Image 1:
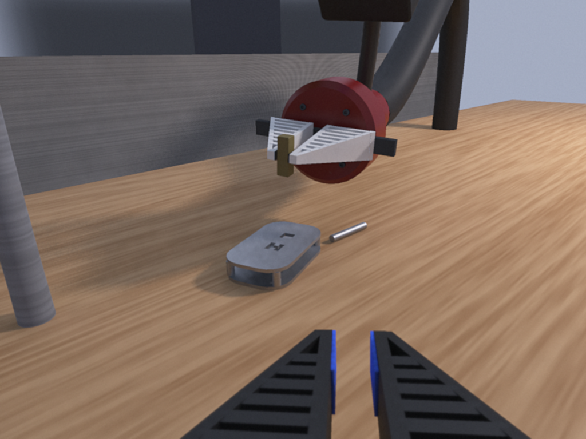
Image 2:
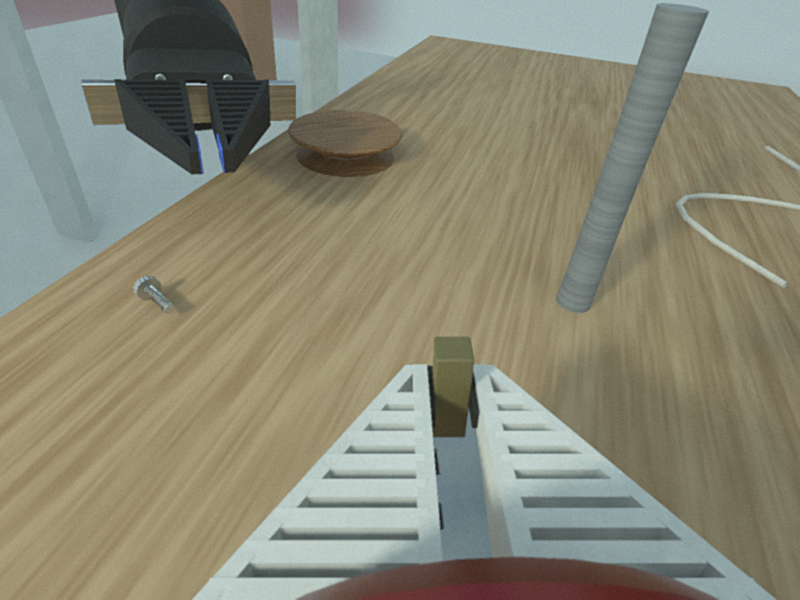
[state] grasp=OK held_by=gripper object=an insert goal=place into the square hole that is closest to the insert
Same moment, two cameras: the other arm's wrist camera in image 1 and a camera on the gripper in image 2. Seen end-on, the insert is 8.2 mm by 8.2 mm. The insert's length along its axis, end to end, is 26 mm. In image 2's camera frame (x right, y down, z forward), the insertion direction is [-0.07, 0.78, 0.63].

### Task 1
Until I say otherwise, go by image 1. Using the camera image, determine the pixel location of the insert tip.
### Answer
(285, 174)
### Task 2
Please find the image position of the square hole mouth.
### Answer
(287, 235)
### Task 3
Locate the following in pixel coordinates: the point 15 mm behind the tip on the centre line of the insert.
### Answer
(285, 152)
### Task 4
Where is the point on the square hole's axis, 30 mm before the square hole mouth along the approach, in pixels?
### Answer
(286, 194)
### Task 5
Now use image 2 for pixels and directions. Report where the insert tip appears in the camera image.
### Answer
(447, 424)
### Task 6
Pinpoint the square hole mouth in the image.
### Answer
(429, 516)
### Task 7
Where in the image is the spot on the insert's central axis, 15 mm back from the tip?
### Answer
(450, 381)
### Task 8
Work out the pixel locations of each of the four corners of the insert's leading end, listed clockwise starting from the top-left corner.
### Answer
(430, 412), (462, 412), (465, 438), (431, 438)
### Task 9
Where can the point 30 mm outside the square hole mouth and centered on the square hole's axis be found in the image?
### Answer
(441, 459)
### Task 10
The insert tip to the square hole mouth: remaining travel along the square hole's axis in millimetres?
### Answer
43.4 mm
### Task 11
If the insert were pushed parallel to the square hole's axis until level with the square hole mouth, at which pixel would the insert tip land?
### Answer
(429, 513)
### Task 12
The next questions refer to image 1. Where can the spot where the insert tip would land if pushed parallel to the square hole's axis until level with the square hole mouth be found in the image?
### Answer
(286, 236)
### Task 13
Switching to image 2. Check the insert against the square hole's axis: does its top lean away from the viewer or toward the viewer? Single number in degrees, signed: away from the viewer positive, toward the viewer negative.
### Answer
2.1
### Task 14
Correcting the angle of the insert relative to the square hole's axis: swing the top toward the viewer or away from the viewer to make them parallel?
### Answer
Toward
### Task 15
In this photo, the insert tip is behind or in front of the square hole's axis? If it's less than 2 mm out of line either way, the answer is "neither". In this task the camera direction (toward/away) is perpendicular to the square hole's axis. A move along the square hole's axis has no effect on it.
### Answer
neither
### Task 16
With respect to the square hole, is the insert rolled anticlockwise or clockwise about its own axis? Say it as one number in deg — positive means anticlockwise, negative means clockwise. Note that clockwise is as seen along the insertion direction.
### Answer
-2.7
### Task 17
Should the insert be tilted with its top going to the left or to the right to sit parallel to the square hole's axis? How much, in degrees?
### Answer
Right, 4.5°
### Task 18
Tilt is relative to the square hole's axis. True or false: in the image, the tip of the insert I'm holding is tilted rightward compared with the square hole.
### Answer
True
